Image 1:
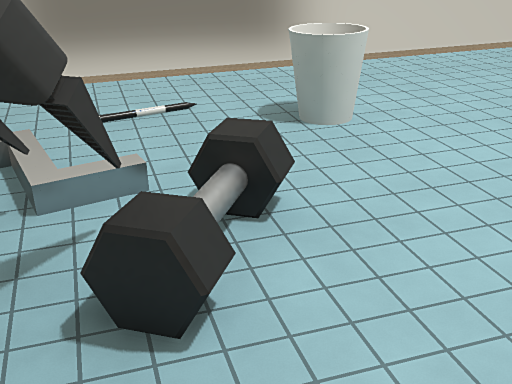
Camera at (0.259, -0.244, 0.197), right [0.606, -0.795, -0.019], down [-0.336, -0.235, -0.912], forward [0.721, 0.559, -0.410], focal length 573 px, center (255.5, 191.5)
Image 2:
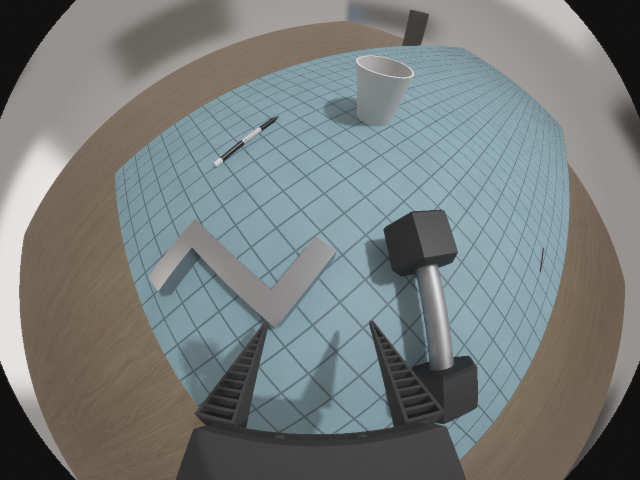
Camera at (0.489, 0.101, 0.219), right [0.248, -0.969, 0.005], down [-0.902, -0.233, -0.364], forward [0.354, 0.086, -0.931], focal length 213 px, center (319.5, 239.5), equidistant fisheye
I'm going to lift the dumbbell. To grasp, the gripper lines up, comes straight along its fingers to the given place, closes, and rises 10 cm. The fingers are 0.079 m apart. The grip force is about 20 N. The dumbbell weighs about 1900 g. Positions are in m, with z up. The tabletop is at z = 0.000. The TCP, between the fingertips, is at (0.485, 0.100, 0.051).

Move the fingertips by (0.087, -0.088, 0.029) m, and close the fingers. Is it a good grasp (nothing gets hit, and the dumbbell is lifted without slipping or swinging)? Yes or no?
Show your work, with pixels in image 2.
Open fingertips: (408, 234) and (483, 234)
Their height above the table: 0.081 m
Way in: clear.
Between the pads: nothing. They close 0.019 m short of it.
Answer: No

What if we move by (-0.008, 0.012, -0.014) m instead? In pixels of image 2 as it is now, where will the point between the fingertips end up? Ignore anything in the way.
(303, 329)

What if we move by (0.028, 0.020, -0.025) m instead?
(305, 288)

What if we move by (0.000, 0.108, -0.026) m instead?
(213, 290)
